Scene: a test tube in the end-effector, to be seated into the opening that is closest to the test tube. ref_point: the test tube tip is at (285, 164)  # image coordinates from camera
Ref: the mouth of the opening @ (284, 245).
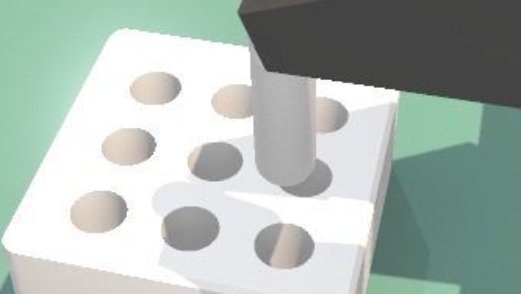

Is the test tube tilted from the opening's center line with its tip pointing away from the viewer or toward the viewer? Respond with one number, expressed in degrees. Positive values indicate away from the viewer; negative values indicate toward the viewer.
6
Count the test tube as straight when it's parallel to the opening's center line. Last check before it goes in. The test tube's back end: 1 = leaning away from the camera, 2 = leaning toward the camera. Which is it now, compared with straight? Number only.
2
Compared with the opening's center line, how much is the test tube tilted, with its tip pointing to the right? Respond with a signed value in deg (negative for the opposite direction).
1
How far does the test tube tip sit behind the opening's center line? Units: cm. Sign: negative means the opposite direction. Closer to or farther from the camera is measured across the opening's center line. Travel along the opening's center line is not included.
0.00
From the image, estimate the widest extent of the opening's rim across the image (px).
60
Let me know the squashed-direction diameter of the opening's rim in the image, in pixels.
46
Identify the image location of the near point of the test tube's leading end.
(285, 186)
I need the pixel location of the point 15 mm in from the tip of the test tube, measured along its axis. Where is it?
(284, 102)
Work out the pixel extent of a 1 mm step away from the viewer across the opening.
4.5
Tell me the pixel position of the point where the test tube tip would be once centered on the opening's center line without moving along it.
(285, 164)
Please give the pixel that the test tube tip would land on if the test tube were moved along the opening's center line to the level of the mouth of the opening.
(284, 245)
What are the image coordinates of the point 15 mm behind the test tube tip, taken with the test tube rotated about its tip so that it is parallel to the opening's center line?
(286, 95)
